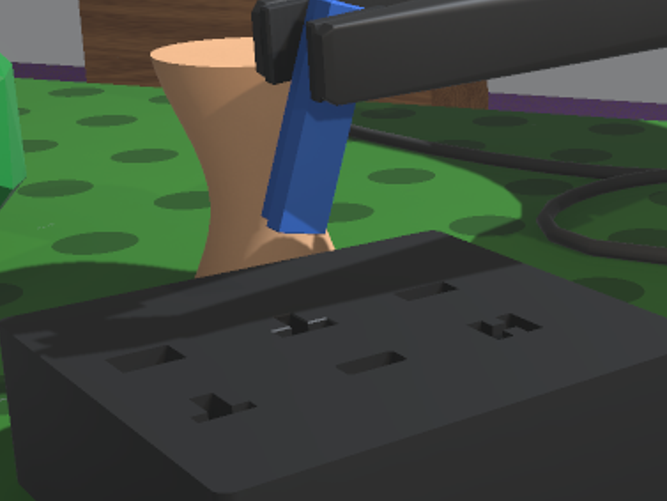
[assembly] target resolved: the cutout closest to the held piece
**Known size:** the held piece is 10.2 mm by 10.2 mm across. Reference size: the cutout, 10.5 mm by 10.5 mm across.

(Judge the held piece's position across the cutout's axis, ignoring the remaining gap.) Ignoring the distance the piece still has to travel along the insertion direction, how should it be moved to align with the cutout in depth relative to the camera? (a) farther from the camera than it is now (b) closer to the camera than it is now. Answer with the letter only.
b
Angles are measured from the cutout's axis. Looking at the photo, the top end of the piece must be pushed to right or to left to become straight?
left
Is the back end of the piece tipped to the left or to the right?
right
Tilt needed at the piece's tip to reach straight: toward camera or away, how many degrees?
Away, 3°
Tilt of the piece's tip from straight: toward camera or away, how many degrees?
Toward, 3°
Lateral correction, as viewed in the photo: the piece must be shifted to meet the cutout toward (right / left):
Right
